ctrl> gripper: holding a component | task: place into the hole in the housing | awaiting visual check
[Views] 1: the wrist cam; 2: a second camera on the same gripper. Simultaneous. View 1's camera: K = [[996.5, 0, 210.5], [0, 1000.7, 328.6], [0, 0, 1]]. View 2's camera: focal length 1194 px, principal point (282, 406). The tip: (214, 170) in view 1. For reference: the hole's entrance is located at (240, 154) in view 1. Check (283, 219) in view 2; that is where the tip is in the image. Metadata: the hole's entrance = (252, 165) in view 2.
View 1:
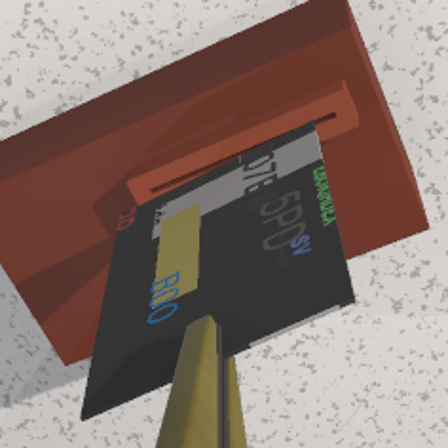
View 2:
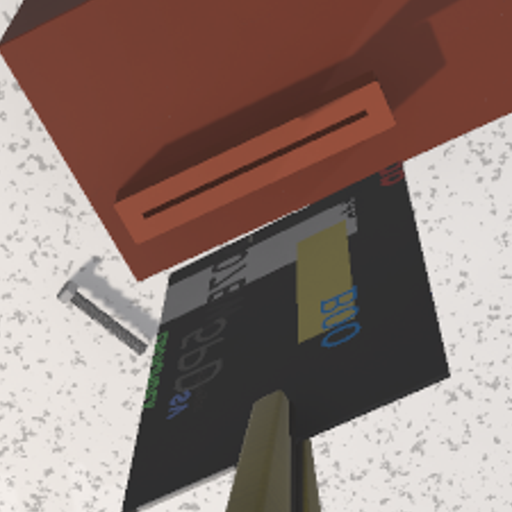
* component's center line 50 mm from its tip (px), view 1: (213, 265)
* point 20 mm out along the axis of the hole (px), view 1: (237, 184)
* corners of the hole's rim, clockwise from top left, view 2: (144, 212), (362, 110), (364, 117), (148, 217)
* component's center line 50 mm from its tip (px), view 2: (281, 333)
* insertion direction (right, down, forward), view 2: [-0.05, -0.53, 0.85]
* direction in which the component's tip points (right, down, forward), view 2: [0.01, -0.53, 0.85]
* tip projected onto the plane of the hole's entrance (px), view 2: (278, 182)
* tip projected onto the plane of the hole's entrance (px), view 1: (218, 139)
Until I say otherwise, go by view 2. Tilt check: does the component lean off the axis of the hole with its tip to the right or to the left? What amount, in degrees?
right, 3.0 degrees
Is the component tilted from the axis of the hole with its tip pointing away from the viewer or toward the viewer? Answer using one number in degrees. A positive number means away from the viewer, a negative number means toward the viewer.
0.4
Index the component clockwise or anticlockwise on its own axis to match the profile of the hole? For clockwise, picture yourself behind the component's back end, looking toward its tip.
clockwise
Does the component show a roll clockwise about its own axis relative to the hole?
no
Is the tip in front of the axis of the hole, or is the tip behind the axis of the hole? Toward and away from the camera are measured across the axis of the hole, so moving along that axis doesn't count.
behind
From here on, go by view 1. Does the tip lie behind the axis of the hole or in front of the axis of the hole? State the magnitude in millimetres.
in front, 3.5 mm
